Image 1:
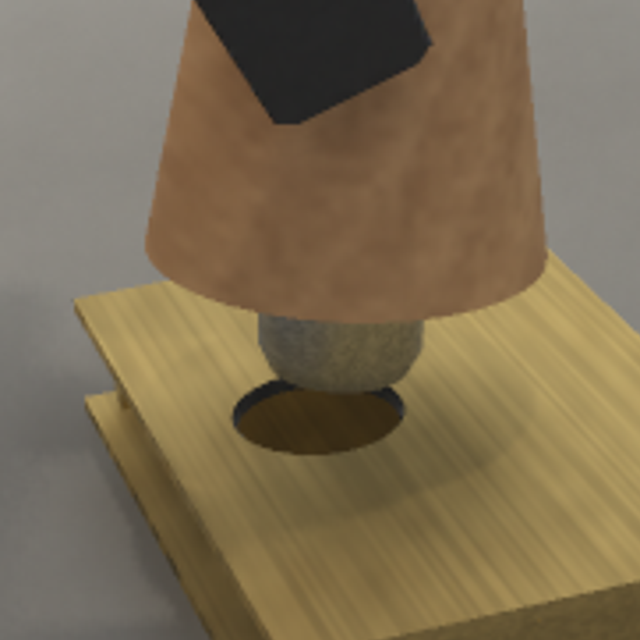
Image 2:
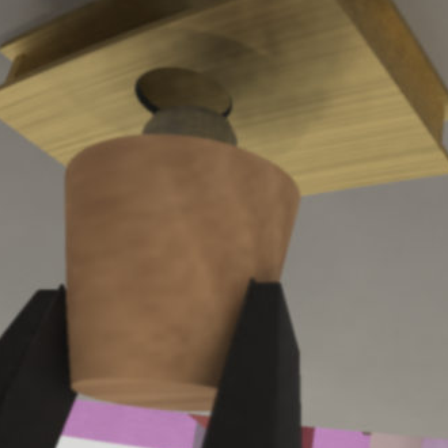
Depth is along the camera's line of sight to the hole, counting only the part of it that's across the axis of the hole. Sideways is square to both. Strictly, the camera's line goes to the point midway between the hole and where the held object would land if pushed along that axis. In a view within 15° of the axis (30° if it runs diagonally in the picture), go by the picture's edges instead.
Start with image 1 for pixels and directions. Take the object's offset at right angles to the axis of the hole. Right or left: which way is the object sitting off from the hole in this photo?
right

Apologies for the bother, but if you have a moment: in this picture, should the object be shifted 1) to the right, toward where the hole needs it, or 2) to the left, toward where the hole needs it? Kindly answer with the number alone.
2

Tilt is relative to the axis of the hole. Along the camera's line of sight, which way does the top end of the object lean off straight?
Away from the camera

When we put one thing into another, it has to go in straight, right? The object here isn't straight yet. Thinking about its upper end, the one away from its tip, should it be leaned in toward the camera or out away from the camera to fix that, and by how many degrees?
In toward the camera, 4 degrees.

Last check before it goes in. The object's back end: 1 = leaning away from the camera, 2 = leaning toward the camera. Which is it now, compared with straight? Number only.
1

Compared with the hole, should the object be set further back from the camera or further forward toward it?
Further forward

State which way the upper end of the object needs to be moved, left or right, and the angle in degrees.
Left, 5 degrees

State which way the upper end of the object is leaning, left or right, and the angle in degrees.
Right, 5 degrees

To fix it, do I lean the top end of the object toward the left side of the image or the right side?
Left side
